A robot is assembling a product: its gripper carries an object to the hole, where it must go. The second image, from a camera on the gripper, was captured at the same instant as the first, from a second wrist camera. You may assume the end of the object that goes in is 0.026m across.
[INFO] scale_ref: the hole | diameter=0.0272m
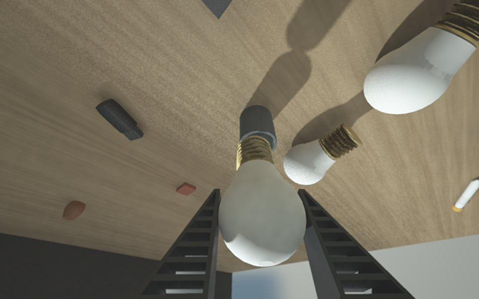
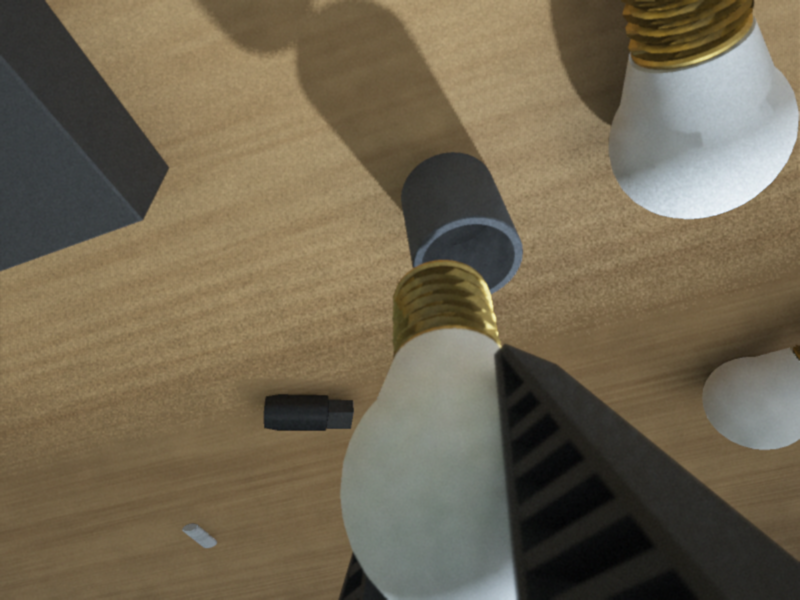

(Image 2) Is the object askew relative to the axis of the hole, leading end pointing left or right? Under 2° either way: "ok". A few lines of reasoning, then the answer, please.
Leading end at (440, 296)
50 mm back along its center line: (459, 465)
If it were straight, that would be at (479, 472)
The difference has a component of 17.5 px left
At about 5.2 px/mm, that's 17.5 / 5.2 = 3.4 mm
Its rear end leans asin(3.4 / 50) = 4° that way, so its leading end points right
=> right
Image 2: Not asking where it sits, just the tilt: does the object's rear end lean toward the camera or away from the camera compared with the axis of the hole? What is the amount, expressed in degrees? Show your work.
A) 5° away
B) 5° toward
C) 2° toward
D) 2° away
If it were straight, the object would be seen about 45° from end-on
It's seen about 40° from end-on
Its rear end leans 45 - 40 = 5° toward the camera, so its leading end points away from the camera
=> B
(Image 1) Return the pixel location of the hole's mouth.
(258, 144)
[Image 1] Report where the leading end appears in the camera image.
(253, 148)
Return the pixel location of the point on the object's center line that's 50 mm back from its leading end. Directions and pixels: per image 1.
(259, 208)
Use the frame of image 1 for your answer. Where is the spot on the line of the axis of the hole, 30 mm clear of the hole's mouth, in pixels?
(261, 173)
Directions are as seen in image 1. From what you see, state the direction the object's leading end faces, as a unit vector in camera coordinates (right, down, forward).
[-0.01, -0.65, 0.76]
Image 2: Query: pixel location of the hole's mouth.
(468, 263)
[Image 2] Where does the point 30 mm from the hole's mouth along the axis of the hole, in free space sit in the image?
(491, 341)
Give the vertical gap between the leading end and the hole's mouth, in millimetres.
12.4 mm
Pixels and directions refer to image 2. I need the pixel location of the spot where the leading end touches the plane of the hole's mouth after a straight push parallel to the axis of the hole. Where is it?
(434, 266)
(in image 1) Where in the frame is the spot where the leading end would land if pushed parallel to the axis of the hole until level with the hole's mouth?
(252, 137)
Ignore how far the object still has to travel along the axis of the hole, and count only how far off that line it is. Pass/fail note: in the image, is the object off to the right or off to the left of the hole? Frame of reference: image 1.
Off to the left
